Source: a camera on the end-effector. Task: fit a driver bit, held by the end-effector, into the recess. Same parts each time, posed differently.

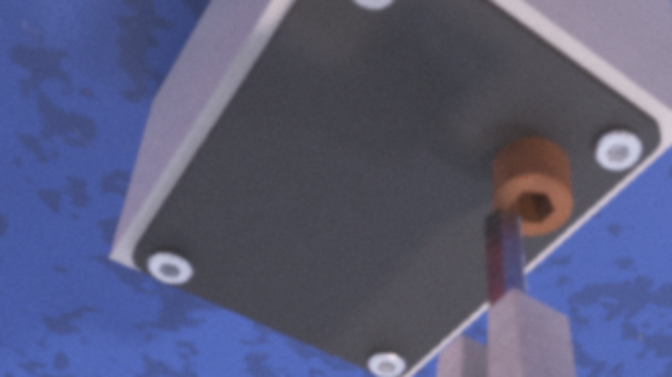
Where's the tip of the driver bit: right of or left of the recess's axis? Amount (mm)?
left, 4 mm
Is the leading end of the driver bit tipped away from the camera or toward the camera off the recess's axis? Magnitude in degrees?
toward, 1 deg

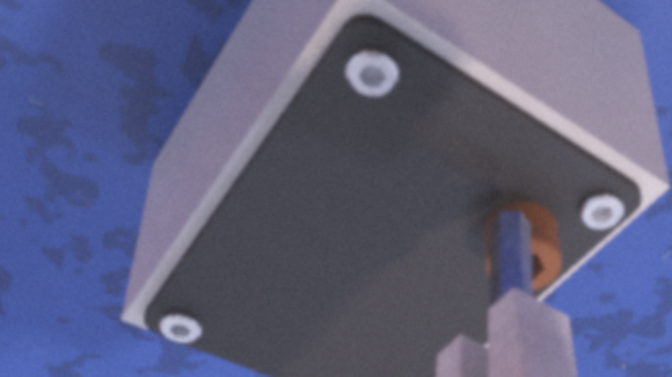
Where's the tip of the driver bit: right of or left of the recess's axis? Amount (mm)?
left, 2 mm
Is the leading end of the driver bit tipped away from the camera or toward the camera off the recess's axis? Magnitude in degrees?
0 deg

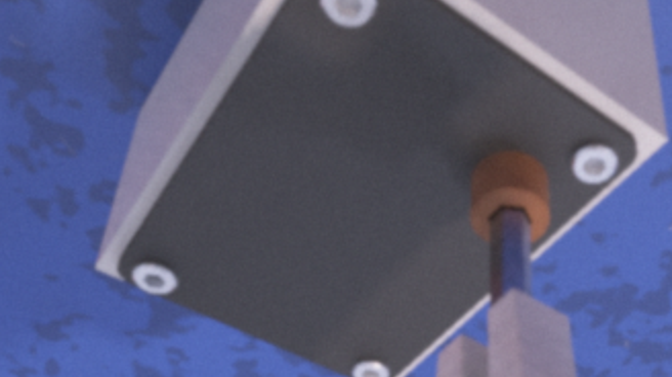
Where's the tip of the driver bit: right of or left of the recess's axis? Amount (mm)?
0 mm
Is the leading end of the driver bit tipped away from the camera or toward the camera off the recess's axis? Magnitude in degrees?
0 deg
